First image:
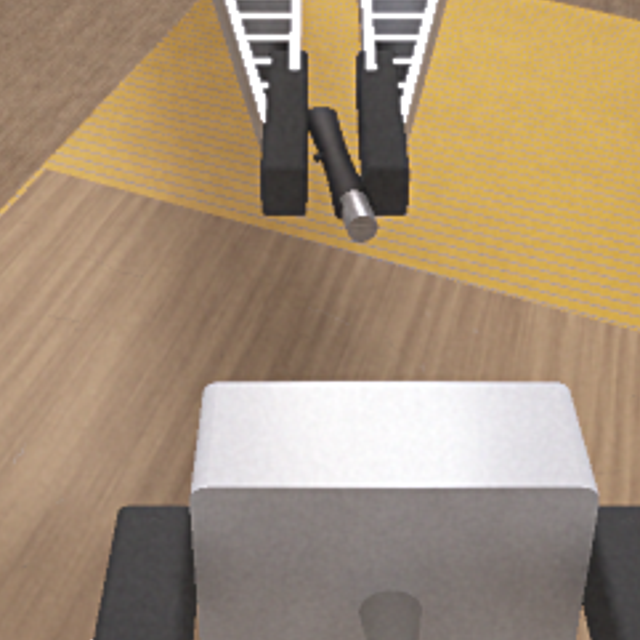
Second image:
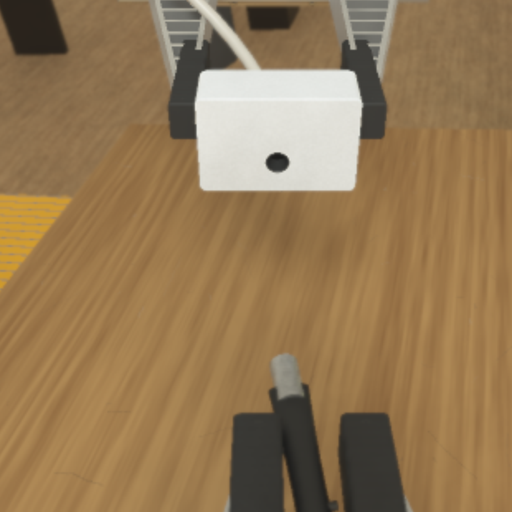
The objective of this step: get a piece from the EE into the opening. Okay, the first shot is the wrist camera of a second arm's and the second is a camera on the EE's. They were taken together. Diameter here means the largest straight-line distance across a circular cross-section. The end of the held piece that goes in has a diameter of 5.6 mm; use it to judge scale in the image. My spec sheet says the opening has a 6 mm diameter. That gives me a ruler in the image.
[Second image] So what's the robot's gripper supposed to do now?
Tilt the piece's tail end 8 degrees to the left and 5 degrees toward the viewer, pivoting on its tip. Shift the piece 4.1 mm toward the viewer. Then guide it straight in.
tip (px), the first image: (362, 229)
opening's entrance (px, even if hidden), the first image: (383, 500)
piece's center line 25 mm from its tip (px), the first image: (338, 166)
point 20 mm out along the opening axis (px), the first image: (375, 388)
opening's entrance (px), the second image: (277, 162)
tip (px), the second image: (283, 362)
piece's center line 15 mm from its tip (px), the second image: (297, 431)
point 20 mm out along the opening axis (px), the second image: (278, 207)
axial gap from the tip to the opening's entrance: 64.9 mm
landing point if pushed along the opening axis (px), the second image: (277, 175)
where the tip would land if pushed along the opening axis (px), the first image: (381, 524)
